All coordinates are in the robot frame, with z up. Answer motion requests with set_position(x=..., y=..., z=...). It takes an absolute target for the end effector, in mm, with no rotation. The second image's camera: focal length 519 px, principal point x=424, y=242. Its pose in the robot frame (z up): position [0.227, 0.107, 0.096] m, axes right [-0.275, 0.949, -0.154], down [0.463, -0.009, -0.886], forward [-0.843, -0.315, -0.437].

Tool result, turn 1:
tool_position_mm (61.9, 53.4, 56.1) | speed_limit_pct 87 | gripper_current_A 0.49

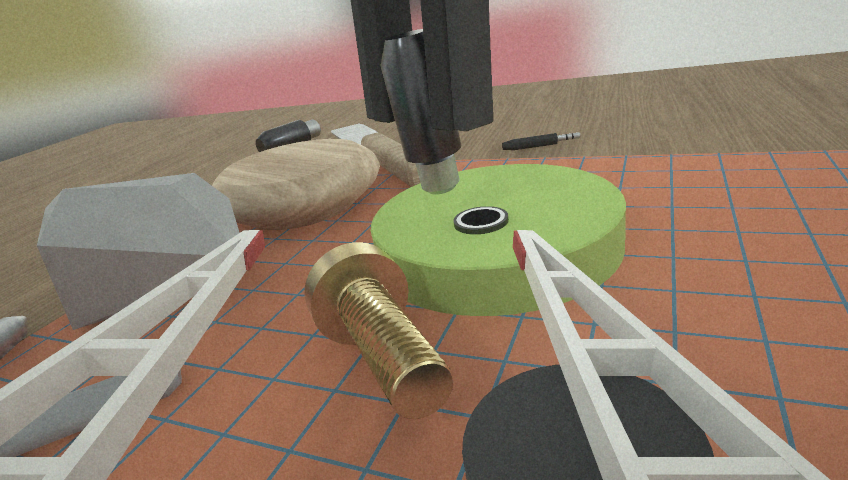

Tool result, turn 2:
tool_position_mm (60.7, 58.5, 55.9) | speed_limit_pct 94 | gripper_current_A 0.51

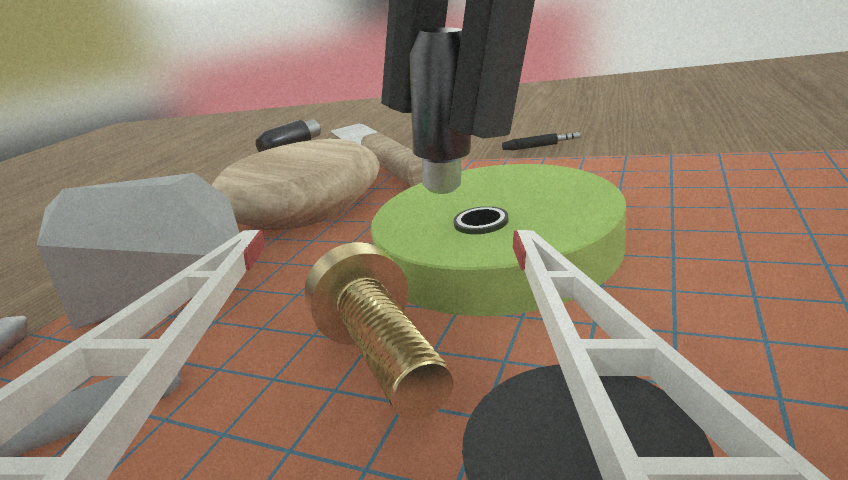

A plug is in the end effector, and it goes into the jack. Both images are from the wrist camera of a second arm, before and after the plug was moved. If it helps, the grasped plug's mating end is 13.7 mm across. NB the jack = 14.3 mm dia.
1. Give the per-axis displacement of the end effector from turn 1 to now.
(-1.2, 5.1, -0.2)
